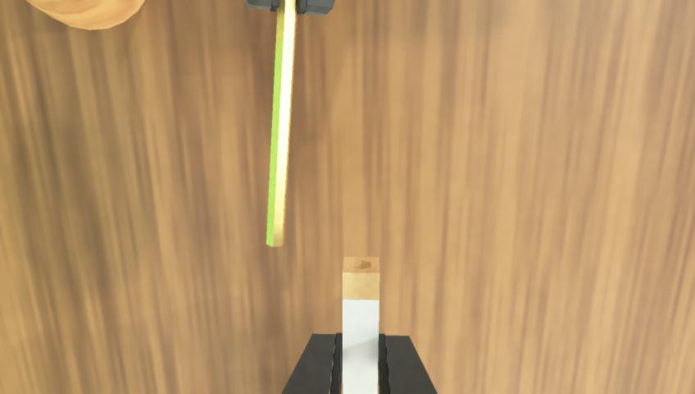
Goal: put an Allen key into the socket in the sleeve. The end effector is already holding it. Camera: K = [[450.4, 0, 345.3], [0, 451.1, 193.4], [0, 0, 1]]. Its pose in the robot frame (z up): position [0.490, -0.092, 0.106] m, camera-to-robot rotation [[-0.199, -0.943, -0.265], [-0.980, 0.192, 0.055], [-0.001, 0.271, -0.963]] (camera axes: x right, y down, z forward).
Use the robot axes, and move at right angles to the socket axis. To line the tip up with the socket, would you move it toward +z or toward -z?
+z
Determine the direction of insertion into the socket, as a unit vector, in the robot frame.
[-0.98, 0.20, 0.01]
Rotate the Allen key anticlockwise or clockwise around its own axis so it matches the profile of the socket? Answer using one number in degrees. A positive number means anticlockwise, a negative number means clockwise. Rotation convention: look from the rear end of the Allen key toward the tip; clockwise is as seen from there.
2
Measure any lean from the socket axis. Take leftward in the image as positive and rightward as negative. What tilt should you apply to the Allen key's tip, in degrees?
-5°
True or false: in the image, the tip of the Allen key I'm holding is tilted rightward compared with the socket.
False
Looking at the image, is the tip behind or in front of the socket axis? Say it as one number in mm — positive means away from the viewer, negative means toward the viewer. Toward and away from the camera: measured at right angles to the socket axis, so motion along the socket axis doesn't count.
6
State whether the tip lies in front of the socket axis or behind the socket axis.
behind
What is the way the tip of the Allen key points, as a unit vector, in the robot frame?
[-0.96, 0.29, 0.01]
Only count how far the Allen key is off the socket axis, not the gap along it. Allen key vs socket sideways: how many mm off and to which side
15 mm, left
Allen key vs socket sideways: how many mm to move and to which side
15 mm, right
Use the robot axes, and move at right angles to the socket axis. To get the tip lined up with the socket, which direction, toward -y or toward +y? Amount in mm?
-y, 15 mm
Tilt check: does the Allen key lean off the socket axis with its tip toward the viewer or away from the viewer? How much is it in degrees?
away, 1°
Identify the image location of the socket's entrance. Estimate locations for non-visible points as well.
(361, 264)
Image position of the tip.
(274, 244)
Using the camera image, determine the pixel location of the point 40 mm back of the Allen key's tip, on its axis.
(287, 4)
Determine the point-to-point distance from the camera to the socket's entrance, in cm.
7.7 cm
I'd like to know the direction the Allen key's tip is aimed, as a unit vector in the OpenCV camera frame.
[-0.09, 0.96, 0.26]
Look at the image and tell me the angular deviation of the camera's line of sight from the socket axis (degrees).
66°
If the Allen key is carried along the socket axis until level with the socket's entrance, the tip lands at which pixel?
(275, 252)
